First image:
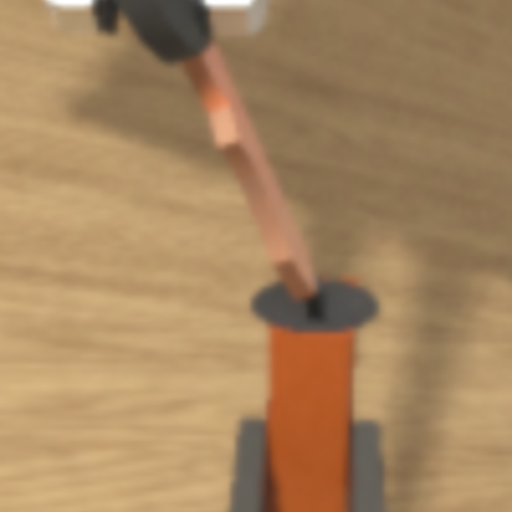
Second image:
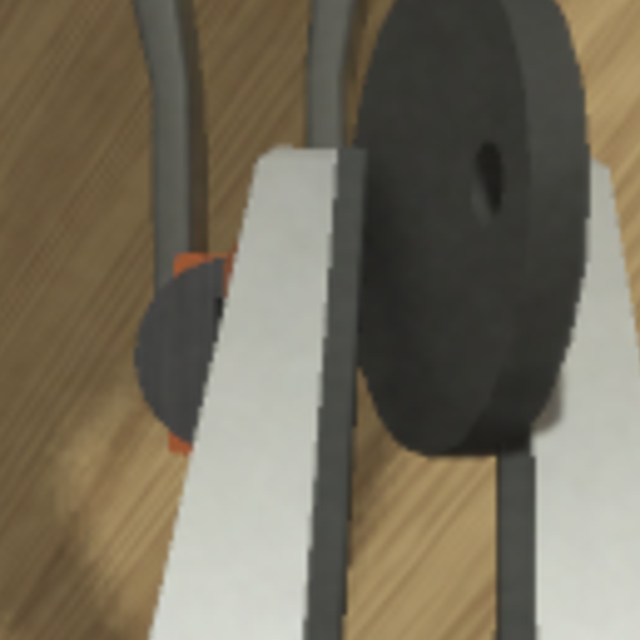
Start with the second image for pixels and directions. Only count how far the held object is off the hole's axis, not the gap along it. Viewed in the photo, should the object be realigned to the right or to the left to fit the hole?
Left

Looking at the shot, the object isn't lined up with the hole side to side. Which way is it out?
Right

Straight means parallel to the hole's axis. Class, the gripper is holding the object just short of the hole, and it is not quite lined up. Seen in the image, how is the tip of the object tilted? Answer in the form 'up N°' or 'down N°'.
down 3.0°

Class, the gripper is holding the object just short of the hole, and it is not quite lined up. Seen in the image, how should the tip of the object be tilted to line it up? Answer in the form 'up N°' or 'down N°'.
up 3.0°

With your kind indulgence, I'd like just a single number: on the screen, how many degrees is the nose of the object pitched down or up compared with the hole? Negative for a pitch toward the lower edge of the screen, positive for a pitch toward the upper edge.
-3.0°

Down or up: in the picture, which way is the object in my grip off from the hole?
up

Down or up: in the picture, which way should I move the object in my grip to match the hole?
down

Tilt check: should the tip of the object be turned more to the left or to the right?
right

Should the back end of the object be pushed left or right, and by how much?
Left, 23.2°
